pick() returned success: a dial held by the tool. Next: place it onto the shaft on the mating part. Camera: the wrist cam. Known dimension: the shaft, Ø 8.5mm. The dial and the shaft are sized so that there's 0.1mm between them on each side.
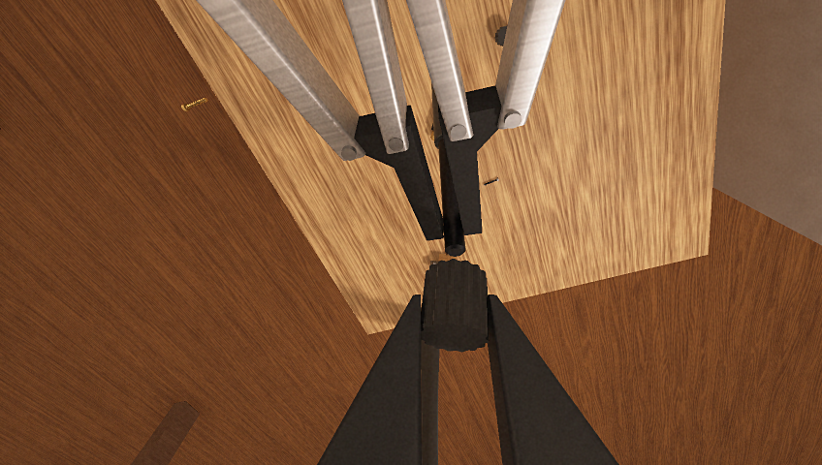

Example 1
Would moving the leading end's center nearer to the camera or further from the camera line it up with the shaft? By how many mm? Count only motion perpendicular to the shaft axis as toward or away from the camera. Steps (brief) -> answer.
Leading end at [455, 276], shaft at [455, 252]
Gap along the axis ≈ 12.5 mm
Pushed straight on, it lands at [453, 248]
Its miss has a component of 4.0 px nearer to the camera
Scale that way ≈ 1.32 px/mm
Offset = 4.0 / 1.32 = 3.0 mm
Answer: 3.0 mm further
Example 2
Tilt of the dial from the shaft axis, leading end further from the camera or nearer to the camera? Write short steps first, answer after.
If it were straight, the dial would be seen about 63° from end-on
It's seen about 57° from end-on
Its rear end leans 63 - 57 = 6° nearer to the camera, so its leading end points further from the camera
Answer: Further
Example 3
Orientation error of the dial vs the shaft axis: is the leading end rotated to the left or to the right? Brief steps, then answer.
Leading end at [455, 276]
20 mm back along its center line: [453, 327]
If it were straight, that would be at [460, 330]
The difference has a component of 6.4 px to the left
At about 3.0 px/mm, that's 6.4 / 3.0 = 2.1 mm
Its rear end leans asin(2.1 / 20) = 6° that way, so its leading end points to the right
Answer: Right
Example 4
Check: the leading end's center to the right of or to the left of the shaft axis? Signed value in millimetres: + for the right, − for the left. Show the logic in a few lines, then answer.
Leading end at [455, 276], shaft at [455, 252]
Gap along the axis ≈ 12.5 mm
Pushed straight on, it lands at [453, 248]
Its miss has a component of 1.7 px to the left
Scale that way ≈ 2.52 px/mm
Offset = 1.7 / 2.52 = 0.7 mm
Answer: -0.7
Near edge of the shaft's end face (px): [455, 248]
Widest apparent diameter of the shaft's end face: 16 px
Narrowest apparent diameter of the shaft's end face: 8 px
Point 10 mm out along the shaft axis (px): [457, 274]
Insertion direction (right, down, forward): [0.00, -0.81, 0.58]
